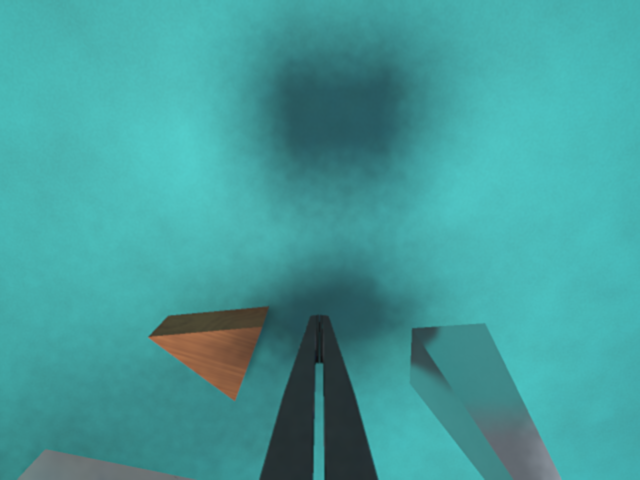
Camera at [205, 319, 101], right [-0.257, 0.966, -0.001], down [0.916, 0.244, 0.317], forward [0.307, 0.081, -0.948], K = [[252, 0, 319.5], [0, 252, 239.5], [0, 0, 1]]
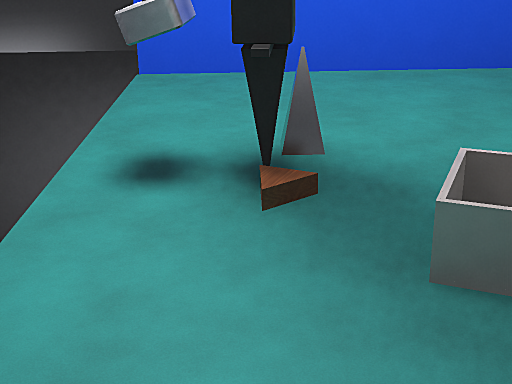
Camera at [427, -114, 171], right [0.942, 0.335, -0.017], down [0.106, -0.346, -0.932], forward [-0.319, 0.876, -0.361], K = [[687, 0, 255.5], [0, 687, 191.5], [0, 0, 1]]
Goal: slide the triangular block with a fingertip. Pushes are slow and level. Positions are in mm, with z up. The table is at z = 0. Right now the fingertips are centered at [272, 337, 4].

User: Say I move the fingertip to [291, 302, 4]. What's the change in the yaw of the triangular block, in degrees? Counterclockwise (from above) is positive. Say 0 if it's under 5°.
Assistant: 21

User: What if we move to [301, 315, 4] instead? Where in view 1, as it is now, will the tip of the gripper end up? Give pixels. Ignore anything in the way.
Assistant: [260, 358]

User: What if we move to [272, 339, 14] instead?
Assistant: [326, 334]

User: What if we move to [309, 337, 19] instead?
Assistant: [298, 406]

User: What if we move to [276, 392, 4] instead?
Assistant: [430, 351]
